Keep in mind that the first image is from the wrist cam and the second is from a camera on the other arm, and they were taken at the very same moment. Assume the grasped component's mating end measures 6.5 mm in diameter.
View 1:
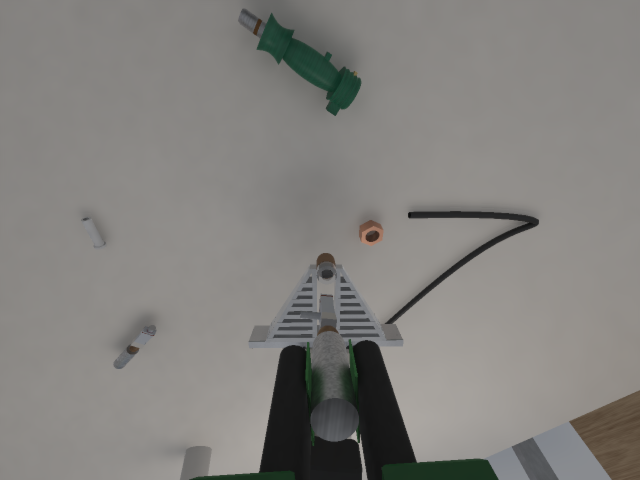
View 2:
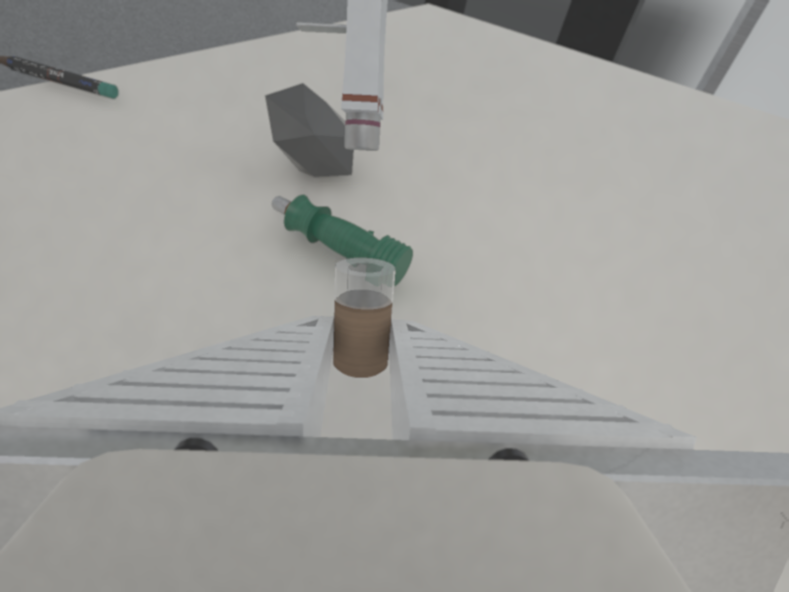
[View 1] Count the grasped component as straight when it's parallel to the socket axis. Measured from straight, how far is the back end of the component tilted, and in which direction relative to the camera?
9°, toward the camera
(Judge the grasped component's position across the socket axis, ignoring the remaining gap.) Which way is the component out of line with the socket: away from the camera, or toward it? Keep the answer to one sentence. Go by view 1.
It is out of line away from the camera.
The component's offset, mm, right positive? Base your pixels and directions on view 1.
-2.1 mm
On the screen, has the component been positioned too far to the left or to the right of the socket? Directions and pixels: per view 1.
It has been positioned too far to the left.
